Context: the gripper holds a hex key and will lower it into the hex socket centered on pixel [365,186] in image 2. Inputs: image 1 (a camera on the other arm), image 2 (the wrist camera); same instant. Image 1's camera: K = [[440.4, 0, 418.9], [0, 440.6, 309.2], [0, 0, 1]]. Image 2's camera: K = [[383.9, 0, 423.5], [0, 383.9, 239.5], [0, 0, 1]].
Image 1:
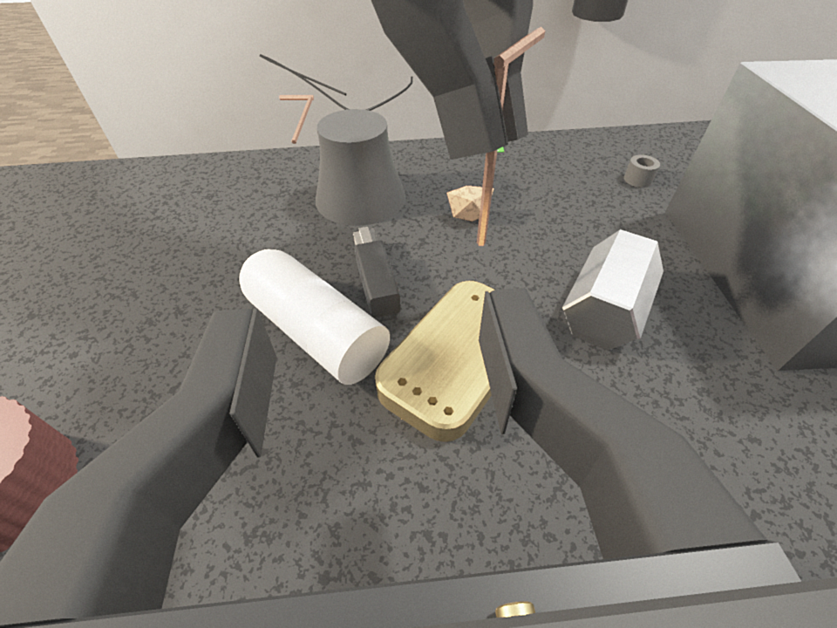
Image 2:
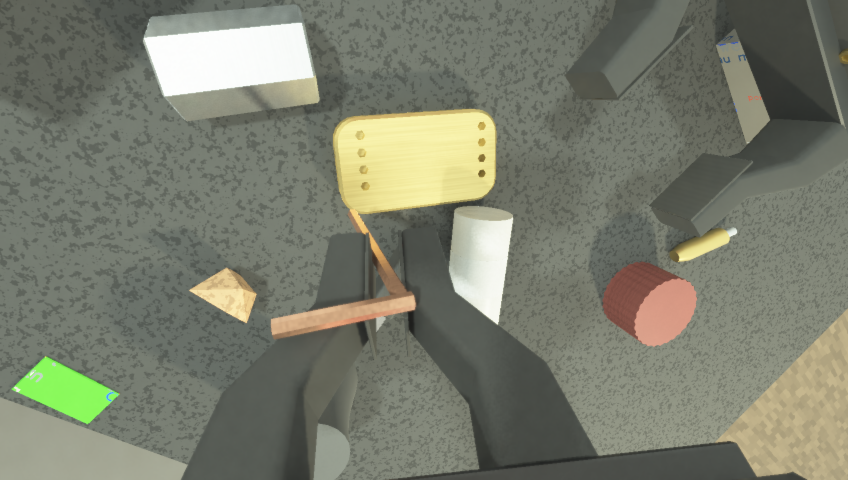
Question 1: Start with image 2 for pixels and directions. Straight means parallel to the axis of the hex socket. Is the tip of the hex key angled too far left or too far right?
Too far left

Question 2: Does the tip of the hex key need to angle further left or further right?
Further right

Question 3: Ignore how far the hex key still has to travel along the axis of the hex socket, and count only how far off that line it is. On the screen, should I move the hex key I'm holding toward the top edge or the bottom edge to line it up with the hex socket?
top

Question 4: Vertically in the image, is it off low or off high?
Low

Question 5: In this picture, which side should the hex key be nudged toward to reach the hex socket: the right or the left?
It should be nudged toward the right.

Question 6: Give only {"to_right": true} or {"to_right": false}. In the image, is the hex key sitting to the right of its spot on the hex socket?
{"to_right": false}
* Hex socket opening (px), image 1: [475, 297]
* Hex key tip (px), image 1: [481, 243]
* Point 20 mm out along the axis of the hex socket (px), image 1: [479, 266]
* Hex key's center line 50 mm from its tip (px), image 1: [493, 137]
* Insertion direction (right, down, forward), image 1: [0.00, 0.66, 0.75]
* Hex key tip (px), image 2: [352, 213]
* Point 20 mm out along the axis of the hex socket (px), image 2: [372, 195]
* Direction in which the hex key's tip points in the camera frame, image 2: [-0.31, -0.31, 0.90]
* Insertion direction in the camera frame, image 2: [-0.28, -0.32, 0.91]
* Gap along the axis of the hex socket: 24.4 mm
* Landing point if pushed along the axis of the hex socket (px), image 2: [346, 199]
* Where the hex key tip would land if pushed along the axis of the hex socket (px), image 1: [475, 282]

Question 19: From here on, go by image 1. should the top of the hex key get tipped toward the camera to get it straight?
no
